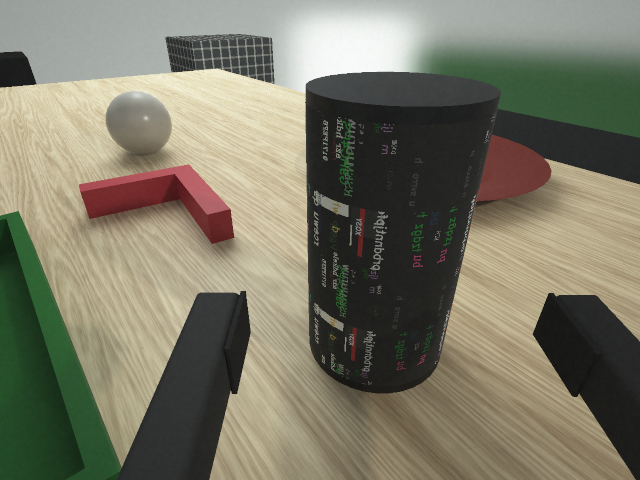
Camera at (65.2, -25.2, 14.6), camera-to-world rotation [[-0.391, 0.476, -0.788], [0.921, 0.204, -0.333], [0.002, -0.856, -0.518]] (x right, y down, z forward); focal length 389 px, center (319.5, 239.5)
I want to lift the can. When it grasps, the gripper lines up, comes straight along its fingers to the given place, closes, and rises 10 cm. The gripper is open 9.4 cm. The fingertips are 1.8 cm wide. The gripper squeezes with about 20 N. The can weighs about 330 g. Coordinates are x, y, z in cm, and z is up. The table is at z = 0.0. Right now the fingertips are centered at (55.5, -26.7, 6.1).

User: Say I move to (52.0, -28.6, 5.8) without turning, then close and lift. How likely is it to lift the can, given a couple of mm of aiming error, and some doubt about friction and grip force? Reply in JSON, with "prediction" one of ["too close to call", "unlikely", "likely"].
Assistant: {"prediction": "too close to call"}

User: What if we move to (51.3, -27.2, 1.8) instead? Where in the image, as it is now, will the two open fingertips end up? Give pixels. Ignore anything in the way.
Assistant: (295, 322) and (495, 324)

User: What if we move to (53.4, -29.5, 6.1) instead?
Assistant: (217, 259) and (458, 260)
